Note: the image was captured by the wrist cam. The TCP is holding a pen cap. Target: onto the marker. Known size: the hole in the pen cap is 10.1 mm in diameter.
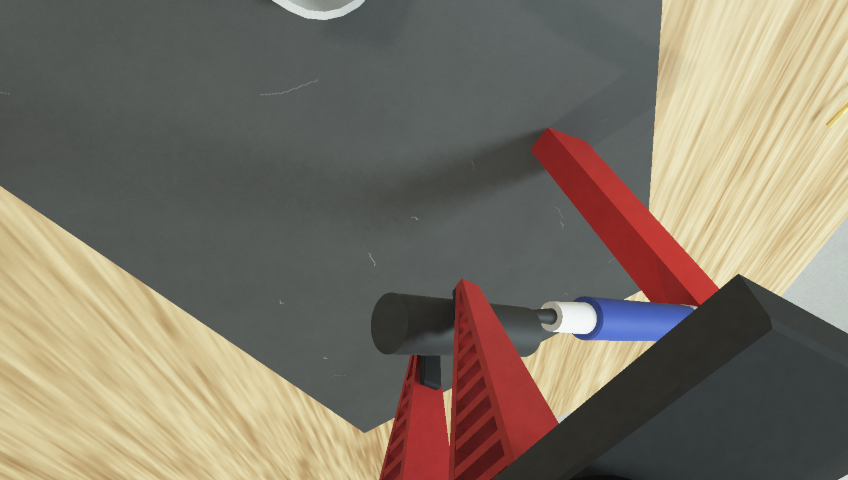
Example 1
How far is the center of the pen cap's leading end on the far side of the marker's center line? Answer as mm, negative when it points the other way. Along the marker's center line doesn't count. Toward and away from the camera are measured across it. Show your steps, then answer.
Leading end at [523, 331], marker at [526, 315]
Gap along the axis ≈ 3.2 mm
Pushed straight on, it lands at [531, 332]
Its miss has a component of 5.0 px to the near side
Scale that way ≈ 2.96 px/mm
Offset = 5.0 / 2.96 = 1.7 mm
Answer: -1.7
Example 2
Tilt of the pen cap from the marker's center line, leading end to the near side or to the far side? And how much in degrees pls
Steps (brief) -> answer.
If it were straight, the pen cap would be seen about 42° from end-on
It's seen about 39° from end-on
Its back end leans 42 - 39 = 3° to the near side, so its leading end points to the far side
Answer: 3° to the far side
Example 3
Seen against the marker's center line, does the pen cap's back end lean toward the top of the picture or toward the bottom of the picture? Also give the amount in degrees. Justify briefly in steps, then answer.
Leading end at [523, 331]
30 mm back along its center line: [434, 326]
If it were straight, that would be at [430, 329]
The difference has a component of 3.8 px toward the top of the picture
At about 4.63 px/mm, that's 3.8 / 4.63 = 0.8 mm
Its back end leans asin(0.8 / 30) = 2° that way, so its leading end points toward the bottom of the picture
Answer: 2° up
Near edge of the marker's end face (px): [530, 315]
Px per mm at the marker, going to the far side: 2.9
